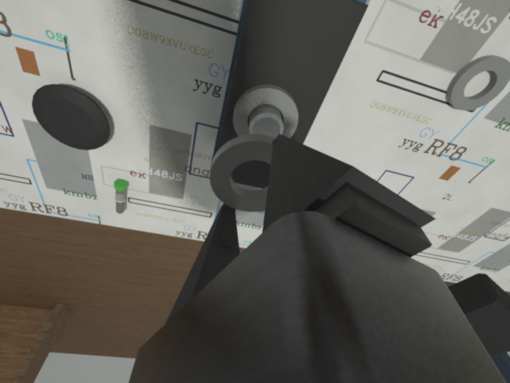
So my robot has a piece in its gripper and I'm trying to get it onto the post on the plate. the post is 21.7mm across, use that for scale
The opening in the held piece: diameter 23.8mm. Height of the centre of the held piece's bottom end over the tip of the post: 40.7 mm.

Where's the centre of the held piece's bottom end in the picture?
x=253, y=172

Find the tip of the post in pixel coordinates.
x=266, y=130

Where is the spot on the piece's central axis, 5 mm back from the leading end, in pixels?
x=254, y=178

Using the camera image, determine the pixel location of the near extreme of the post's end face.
x=265, y=117

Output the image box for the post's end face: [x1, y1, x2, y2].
[252, 117, 280, 142]

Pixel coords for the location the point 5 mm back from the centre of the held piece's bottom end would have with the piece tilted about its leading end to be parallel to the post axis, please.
x=253, y=178

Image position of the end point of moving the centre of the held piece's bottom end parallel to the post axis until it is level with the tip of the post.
x=253, y=133

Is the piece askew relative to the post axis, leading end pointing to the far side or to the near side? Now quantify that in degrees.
Far side, 1°

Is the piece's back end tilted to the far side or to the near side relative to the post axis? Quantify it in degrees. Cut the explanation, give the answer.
Near side, 1°

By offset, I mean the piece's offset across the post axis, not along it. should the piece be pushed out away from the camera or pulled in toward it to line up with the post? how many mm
pulled in toward the camera, 1.1 mm

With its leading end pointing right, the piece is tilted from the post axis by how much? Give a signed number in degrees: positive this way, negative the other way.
-2
